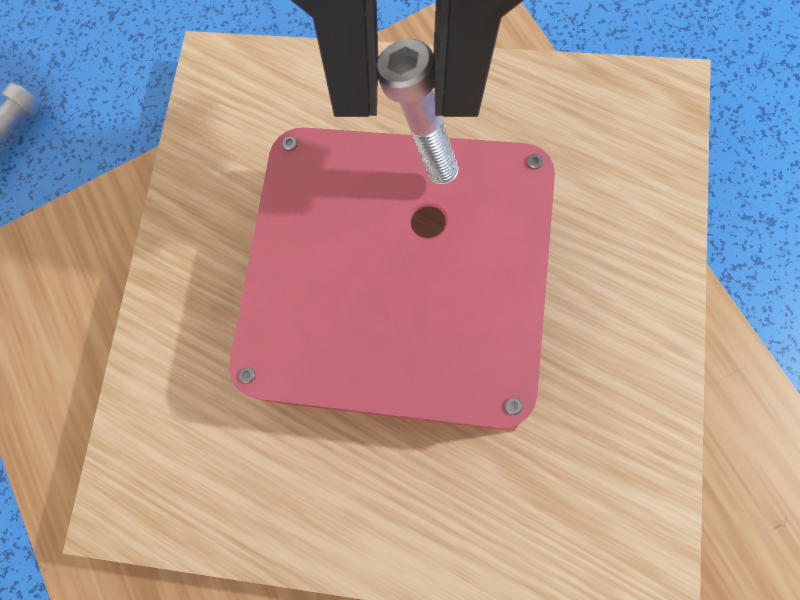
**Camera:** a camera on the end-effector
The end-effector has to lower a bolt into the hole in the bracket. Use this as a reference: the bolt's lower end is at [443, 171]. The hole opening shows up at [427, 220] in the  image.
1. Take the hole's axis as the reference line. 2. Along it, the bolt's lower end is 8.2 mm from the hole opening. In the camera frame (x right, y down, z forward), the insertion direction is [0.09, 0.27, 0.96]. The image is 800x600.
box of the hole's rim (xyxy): [410, 204, 445, 237]
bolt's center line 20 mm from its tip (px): [426, 126]
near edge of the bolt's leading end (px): [444, 184]
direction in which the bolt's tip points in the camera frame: [0.25, 0.37, 0.89]
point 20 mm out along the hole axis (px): [423, 189]
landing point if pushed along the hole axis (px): [444, 185]

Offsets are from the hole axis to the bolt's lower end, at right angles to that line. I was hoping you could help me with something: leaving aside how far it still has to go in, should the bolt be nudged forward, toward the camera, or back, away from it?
forward

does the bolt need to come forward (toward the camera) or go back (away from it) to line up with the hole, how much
forward, 9.5 mm

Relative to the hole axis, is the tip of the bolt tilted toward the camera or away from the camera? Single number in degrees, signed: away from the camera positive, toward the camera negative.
-8
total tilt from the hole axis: 11°
